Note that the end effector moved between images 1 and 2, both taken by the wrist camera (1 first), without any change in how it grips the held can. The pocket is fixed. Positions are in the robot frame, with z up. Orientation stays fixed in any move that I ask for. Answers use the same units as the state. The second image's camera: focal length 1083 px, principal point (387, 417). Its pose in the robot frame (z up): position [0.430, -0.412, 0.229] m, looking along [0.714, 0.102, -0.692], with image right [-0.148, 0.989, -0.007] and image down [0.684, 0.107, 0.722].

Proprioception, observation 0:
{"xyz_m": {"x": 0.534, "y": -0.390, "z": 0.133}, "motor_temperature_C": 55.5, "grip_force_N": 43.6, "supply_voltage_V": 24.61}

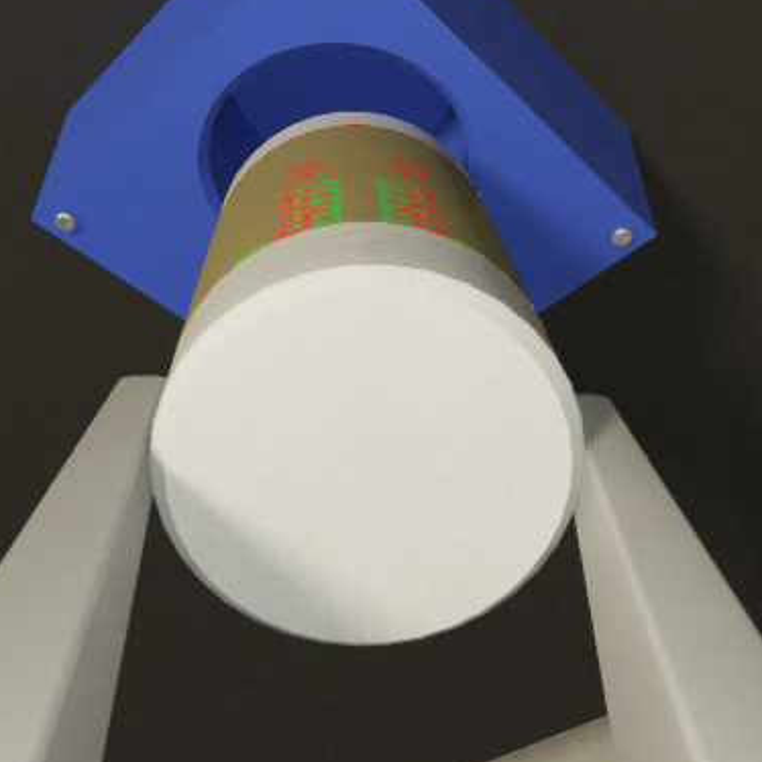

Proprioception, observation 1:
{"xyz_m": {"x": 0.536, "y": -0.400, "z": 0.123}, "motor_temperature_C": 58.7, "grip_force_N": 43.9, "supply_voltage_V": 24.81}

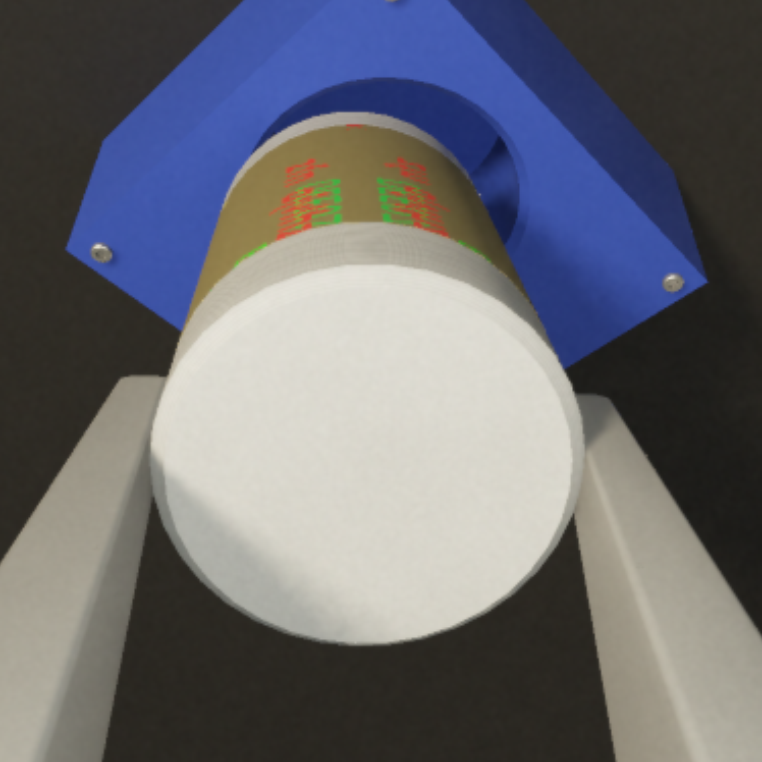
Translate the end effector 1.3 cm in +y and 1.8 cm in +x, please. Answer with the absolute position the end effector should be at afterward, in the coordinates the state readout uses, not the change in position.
{"x": 0.554, "y": -0.387, "z": 0.123}

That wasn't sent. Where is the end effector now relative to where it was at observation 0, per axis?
{"x": 0.002, "y": -0.010, "z": -0.010}

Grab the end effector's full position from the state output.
{"x": 0.536, "y": -0.400, "z": 0.123}
